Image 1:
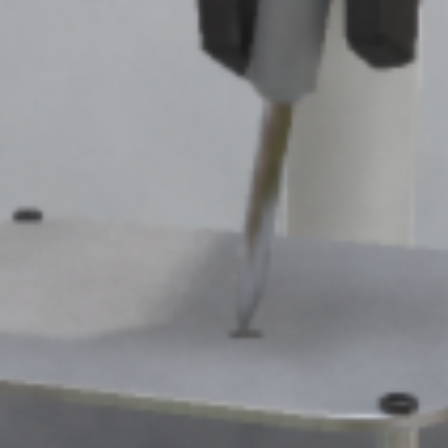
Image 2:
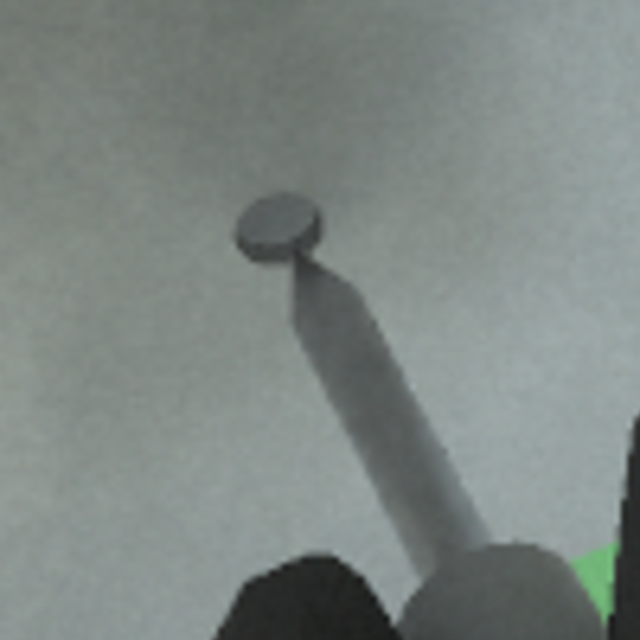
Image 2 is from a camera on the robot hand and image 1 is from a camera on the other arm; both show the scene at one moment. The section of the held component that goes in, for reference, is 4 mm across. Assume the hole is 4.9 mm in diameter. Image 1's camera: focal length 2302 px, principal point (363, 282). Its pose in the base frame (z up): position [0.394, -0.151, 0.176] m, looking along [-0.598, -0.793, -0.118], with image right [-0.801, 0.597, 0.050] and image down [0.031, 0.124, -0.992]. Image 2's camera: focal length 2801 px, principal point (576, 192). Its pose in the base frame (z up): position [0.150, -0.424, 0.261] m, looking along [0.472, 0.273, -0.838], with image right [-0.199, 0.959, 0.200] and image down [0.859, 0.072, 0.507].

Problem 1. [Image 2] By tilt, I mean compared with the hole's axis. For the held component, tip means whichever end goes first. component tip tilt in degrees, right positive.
-7

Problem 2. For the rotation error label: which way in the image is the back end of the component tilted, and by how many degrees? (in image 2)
Right, 7°

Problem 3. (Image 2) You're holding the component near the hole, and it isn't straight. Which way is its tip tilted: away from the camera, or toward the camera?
away

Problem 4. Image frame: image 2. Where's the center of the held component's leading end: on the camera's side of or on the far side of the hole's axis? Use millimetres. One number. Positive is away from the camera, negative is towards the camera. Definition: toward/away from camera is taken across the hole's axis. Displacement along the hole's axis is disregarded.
+1.9

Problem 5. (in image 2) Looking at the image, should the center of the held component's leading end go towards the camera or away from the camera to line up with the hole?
towards

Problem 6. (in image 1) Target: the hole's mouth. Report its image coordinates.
(245, 334)

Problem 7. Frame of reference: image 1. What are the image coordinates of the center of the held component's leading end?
(241, 336)

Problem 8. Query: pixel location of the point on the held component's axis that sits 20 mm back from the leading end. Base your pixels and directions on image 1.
(265, 186)

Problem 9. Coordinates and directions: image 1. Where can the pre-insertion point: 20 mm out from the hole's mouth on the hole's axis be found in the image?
(246, 183)

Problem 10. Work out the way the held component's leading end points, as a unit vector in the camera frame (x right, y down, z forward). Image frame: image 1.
[-0.16, 0.97, 0.20]

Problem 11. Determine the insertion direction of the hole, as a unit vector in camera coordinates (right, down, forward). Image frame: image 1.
[-0.01, 0.98, 0.21]

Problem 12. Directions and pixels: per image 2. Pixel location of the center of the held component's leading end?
(298, 255)

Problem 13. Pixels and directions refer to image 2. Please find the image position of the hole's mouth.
(279, 230)

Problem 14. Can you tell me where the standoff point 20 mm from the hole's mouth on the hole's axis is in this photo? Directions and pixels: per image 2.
(342, 475)

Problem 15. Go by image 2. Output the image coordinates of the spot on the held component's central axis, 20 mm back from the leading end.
(404, 460)

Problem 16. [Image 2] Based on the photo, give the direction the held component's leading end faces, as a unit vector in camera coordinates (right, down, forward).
[-0.34, -0.48, 0.81]

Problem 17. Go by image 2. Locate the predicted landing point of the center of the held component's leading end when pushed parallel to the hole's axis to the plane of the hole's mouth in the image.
(297, 253)

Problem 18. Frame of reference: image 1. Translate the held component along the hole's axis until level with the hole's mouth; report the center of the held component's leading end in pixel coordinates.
(241, 337)
